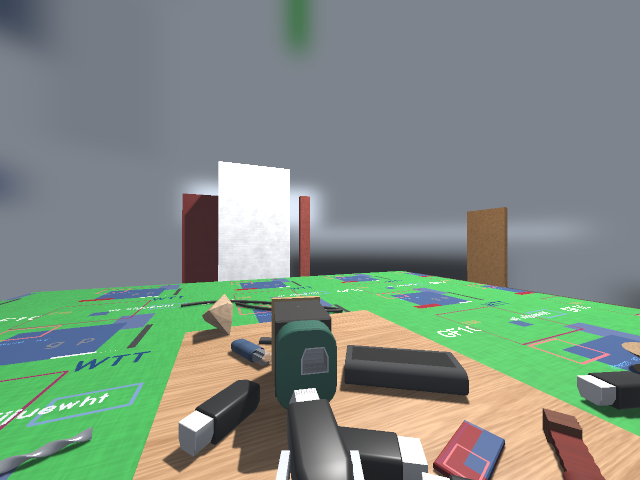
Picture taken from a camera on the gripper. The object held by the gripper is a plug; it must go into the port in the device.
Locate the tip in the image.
x=304, y=402
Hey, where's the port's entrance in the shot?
x=314, y=360
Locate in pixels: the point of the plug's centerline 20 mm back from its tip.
x=312, y=434
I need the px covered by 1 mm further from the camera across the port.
1.7
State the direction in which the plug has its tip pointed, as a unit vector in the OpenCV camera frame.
[-0.21, 0.01, 0.98]
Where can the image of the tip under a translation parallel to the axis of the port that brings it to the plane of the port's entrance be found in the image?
x=299, y=375
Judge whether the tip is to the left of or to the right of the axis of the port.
Left
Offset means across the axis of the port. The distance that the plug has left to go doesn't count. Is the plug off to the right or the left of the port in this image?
The left
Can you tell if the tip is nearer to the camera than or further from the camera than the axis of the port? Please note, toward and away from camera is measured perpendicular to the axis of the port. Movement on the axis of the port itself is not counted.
Further
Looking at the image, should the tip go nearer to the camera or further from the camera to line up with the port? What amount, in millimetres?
4.8 mm nearer
